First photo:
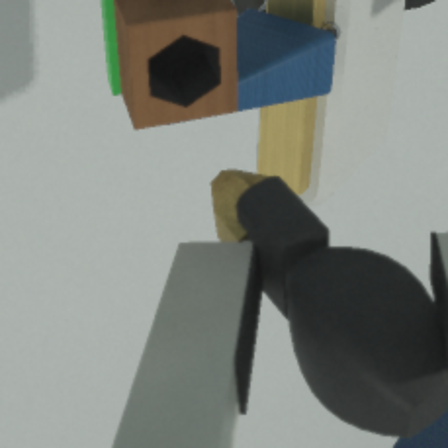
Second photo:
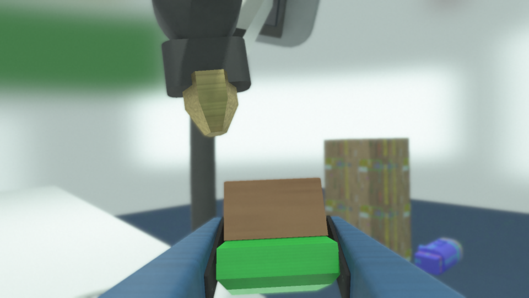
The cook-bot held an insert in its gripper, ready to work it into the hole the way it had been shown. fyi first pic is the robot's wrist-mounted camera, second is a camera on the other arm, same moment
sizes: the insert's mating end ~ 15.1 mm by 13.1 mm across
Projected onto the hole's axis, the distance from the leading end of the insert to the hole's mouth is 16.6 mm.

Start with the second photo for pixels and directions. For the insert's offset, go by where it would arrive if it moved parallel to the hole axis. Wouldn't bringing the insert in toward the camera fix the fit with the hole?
No

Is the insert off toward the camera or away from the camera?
toward the camera

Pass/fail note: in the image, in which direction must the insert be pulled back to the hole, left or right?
Right

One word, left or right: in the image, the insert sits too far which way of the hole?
left

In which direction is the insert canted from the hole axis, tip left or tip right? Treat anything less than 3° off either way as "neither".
right

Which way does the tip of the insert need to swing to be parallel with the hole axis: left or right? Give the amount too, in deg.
left, 6.7°

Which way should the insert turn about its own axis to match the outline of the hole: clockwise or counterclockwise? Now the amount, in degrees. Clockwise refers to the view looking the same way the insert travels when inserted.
clockwise, 7.8°

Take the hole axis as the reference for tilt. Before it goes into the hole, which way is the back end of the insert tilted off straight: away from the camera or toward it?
The back end is tilted 15.0° toward the camera.
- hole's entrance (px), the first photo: (184, 72)
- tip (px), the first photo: (223, 181)
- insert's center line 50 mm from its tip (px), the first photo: (397, 375)
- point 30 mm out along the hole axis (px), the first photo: (231, 165)
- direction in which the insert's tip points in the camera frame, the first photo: [-0.57, -0.50, 0.65]
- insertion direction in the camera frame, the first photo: [-0.34, -0.46, 0.82]
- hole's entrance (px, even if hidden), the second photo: (270, 192)
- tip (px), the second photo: (215, 134)
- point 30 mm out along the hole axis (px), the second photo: (264, 96)
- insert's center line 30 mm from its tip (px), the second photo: (202, 33)
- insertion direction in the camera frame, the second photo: [0.05, 0.90, -0.42]
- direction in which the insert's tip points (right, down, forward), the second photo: [0.16, 0.97, -0.17]
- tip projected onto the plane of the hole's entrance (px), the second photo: (215, 191)
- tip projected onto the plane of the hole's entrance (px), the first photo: (199, 131)

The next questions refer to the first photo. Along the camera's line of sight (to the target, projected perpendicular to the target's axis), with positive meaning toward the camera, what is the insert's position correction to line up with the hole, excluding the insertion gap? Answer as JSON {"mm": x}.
{"mm": 14.2}

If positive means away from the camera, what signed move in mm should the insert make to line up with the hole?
-14.2 mm
